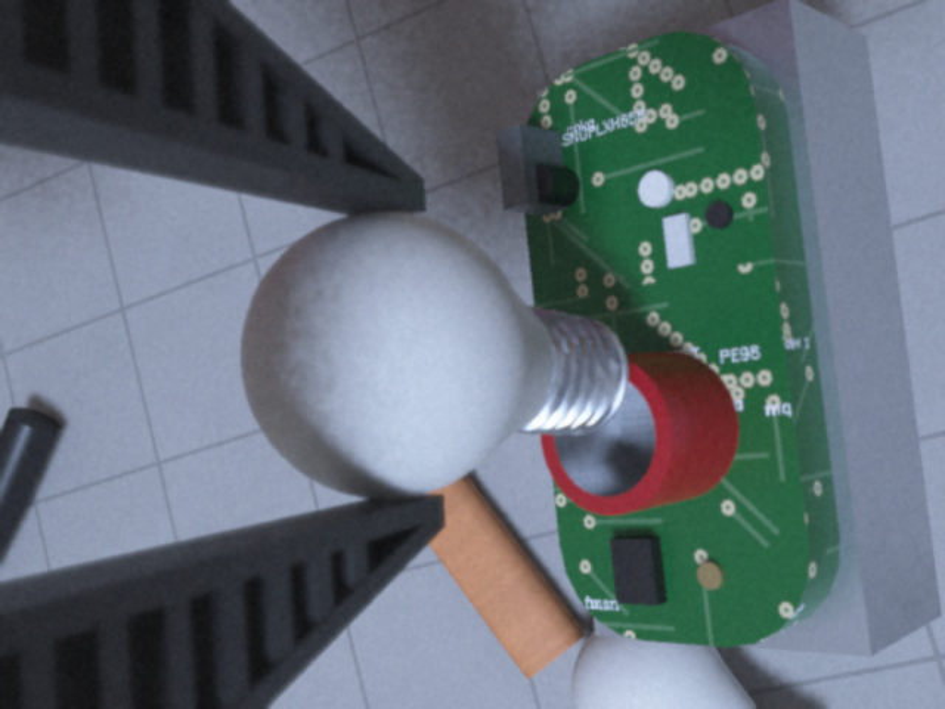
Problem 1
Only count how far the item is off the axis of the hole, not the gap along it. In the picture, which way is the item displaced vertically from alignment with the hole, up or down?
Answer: Up
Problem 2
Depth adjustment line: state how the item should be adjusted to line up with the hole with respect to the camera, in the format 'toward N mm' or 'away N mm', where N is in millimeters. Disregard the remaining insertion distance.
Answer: toward 0.7 mm
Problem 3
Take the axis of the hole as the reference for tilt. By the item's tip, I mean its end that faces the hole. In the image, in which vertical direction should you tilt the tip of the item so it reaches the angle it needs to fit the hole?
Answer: Up
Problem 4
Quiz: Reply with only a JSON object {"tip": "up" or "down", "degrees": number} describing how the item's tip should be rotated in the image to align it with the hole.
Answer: {"tip": "up", "degrees": 6}
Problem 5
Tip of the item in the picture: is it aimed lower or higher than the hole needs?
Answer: lower
